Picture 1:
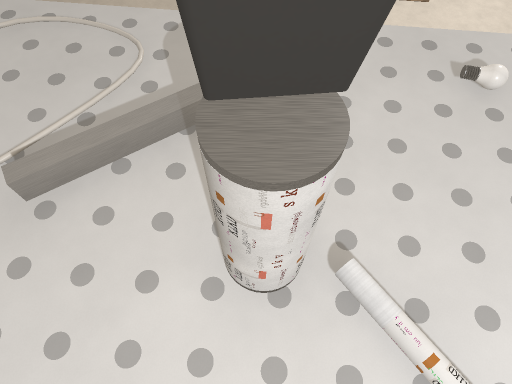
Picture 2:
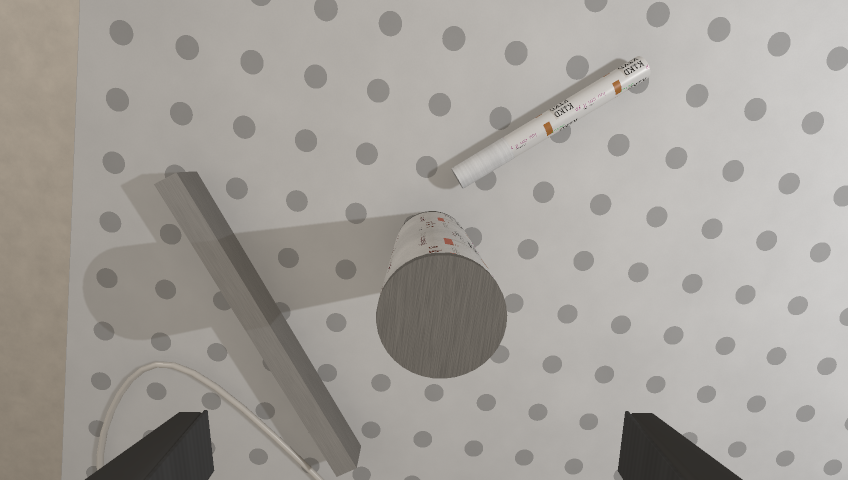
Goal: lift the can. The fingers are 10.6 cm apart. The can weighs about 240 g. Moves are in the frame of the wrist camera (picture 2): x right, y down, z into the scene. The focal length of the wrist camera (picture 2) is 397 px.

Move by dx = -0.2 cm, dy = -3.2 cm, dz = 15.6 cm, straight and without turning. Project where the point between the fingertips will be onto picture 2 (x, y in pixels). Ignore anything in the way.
(418, 271)

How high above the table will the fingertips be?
3.5 cm

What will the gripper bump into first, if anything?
The can
